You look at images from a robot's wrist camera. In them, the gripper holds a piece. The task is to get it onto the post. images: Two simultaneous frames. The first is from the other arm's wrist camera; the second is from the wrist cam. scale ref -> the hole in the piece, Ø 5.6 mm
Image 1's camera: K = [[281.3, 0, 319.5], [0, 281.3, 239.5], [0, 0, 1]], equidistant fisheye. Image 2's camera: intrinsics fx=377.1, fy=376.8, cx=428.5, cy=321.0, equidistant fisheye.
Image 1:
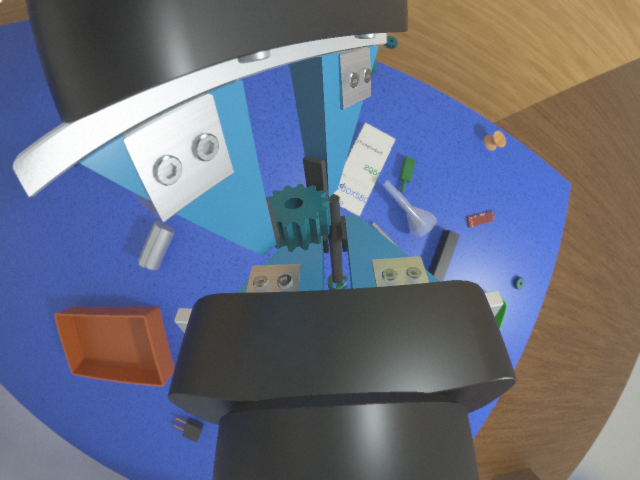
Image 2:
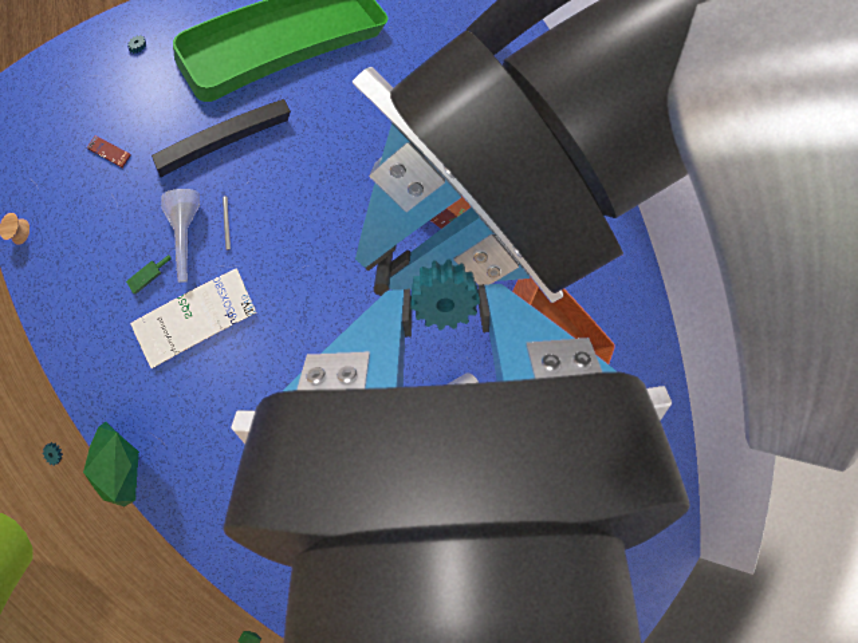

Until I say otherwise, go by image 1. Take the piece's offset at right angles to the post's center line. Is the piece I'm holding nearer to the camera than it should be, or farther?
It's nearer than it should be.
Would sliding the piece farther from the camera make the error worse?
No
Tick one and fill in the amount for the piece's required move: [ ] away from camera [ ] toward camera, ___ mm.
Away from camera, 17 mm
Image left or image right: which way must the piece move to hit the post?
Image right
